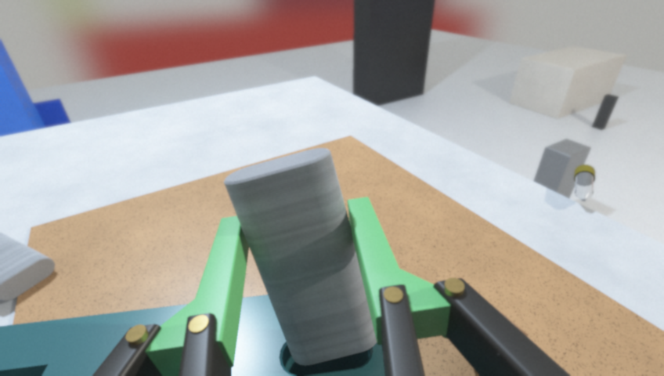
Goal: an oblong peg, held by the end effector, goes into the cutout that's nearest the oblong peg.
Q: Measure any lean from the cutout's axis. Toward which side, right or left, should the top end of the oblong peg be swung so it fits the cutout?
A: right
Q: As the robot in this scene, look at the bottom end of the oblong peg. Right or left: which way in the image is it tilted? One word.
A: right
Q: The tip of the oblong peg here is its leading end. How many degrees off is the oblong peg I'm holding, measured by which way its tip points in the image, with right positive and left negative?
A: 13°
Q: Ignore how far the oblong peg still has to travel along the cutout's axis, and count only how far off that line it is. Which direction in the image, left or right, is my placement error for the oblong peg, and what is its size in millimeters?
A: Right, 3.9 mm
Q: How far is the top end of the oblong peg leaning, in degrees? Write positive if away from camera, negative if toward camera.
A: +13°
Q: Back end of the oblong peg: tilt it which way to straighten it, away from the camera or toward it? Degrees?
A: Toward the camera, 13°
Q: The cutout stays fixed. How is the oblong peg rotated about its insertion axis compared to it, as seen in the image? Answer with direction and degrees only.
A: clockwise 2 degrees
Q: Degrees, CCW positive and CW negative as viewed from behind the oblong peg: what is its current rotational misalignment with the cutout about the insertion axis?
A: -2°
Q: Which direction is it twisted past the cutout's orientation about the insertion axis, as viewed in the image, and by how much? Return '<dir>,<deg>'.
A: clockwise,2
